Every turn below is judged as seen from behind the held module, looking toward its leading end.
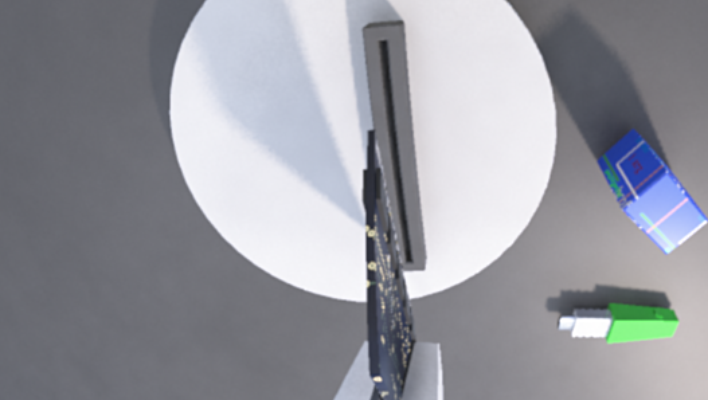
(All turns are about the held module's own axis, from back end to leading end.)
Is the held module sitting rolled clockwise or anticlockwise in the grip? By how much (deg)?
2° clockwise
